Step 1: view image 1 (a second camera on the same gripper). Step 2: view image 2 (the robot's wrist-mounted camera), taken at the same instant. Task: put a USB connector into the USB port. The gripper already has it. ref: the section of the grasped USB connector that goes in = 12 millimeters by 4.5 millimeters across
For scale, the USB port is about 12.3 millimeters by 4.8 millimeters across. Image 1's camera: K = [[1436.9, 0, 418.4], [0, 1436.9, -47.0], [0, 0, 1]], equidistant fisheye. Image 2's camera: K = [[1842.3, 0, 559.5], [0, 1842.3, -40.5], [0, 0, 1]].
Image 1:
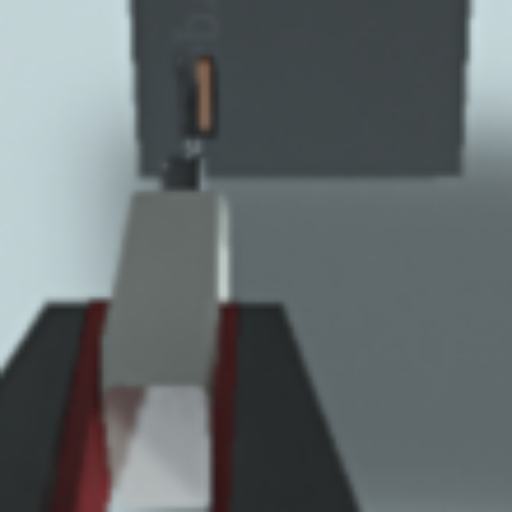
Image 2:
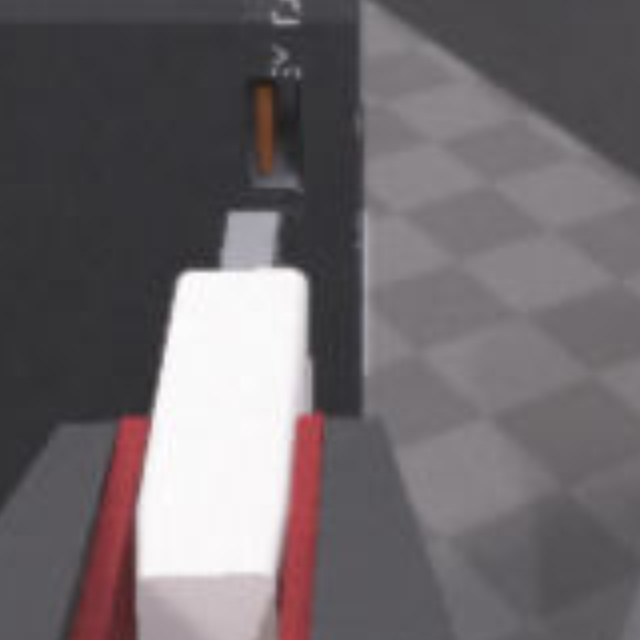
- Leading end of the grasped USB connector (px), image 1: [186, 200]
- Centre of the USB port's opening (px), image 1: [197, 98]
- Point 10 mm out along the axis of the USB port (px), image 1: [193, 134]
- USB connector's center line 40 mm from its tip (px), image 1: [162, 409]
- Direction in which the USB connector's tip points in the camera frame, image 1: [-0.09, -0.33, 0.94]
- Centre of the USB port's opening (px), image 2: [273, 134]
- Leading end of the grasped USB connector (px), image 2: [255, 268]
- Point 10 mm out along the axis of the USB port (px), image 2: [267, 181]
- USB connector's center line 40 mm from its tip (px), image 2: [217, 593]
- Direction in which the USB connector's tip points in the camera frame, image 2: [-0.08, -0.41, 0.91]
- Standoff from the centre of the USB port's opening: 25.9 mm
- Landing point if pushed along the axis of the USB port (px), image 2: [273, 135]
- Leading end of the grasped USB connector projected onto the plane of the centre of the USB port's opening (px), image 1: [197, 97]
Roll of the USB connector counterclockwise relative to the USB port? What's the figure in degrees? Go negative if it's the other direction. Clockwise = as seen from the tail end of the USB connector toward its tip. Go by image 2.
-0.1
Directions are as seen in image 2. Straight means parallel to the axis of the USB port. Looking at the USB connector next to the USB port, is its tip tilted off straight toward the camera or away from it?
Its tip is tilted off toward the camera.
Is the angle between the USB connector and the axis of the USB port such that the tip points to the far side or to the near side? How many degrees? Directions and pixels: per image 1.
Far side, 2.3 degrees
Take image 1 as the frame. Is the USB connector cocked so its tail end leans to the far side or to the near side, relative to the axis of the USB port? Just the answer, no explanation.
Near side
